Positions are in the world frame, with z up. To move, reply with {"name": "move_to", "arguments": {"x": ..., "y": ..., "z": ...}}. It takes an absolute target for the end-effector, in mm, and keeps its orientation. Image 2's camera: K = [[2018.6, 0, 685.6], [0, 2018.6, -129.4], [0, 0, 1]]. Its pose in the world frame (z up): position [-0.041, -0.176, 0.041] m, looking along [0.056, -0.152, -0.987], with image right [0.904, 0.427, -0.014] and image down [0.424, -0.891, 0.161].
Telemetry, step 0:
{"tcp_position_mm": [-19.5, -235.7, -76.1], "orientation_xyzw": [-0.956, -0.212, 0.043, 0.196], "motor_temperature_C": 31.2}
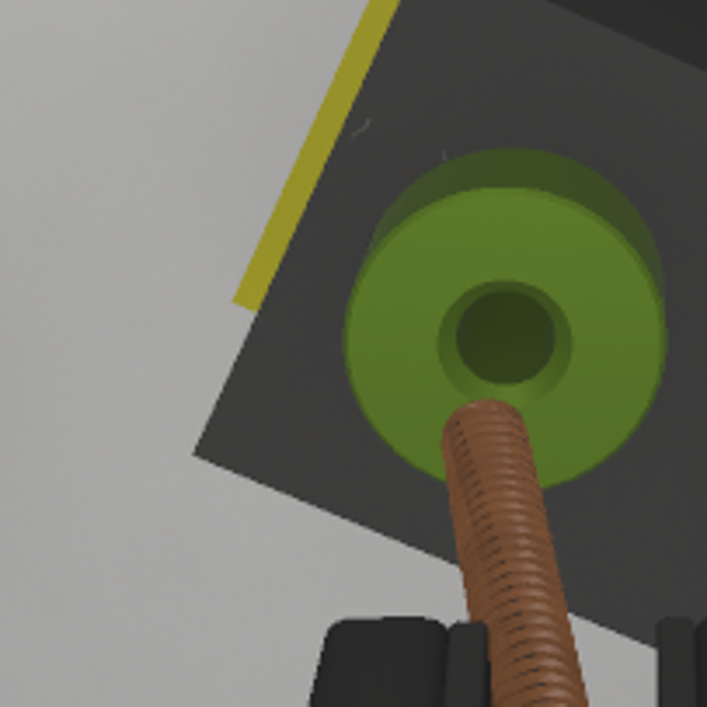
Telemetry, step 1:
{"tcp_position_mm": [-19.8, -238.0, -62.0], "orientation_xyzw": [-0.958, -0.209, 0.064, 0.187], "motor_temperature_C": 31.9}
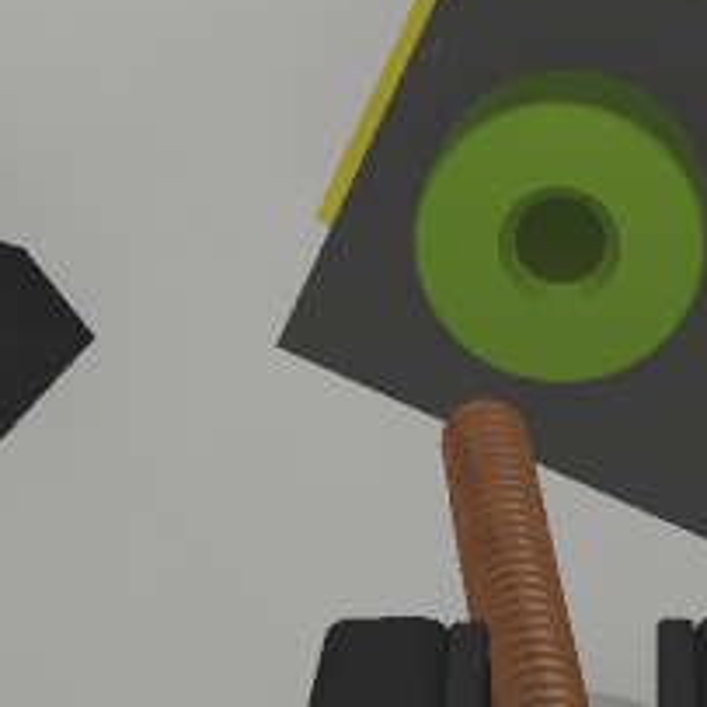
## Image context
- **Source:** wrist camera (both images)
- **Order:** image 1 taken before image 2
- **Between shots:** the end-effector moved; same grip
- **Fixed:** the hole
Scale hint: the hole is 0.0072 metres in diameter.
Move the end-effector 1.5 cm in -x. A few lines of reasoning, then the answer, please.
Now at [-19.8, -238.0, -62.0]
Move by [-15.0, 0.0, 0.0]
x: -19.8 - 15.0 = -34.8
y: -238.0 + 0.0 = -238.0
z: -62.0 + 0.0 = -62.0
Answer: {"name": "move_to", "arguments": {"x": -34.8, "y": -238.0, "z": -62.0}}
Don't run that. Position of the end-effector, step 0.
[-19.5, -235.7, -76.1]
